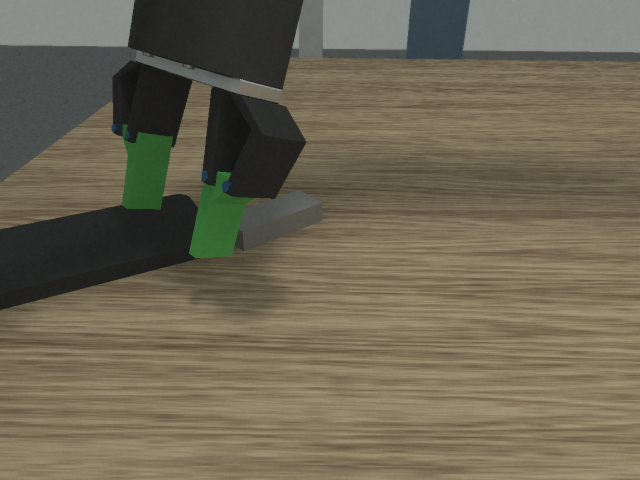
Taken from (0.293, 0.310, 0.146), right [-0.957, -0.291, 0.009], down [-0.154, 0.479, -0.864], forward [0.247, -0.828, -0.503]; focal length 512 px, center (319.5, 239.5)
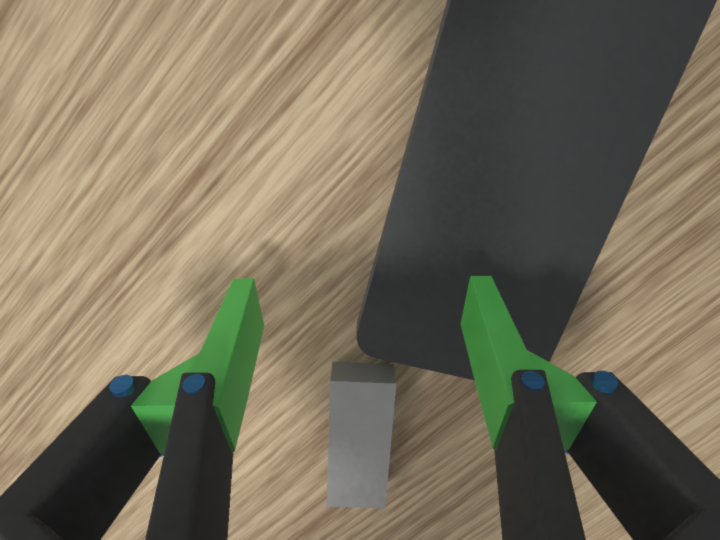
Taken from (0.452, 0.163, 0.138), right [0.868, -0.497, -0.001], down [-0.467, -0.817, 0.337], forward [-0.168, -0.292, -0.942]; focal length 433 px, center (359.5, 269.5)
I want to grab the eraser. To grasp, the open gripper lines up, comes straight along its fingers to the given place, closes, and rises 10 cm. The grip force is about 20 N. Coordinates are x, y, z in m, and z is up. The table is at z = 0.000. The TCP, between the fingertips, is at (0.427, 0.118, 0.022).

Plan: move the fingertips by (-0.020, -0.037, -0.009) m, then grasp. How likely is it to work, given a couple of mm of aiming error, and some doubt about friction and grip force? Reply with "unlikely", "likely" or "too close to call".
likely

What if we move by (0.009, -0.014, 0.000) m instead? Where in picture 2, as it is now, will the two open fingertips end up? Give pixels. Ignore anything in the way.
(309, 327) and (511, 325)
